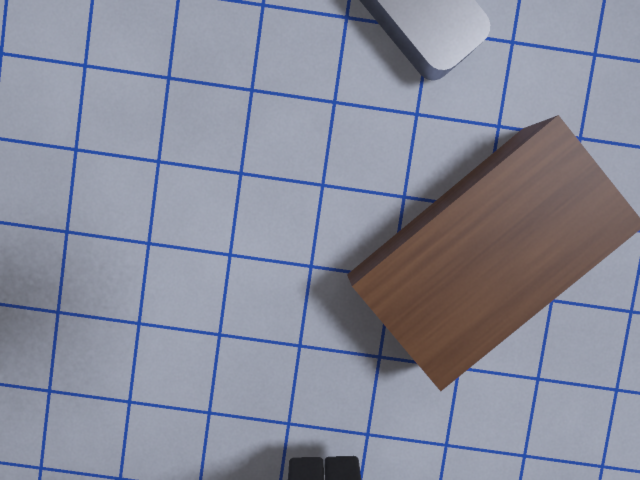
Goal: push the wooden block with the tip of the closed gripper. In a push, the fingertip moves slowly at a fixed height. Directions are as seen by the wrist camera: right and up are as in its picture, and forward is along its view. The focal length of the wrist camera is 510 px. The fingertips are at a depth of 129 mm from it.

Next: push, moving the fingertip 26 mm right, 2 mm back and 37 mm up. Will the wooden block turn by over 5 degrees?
No
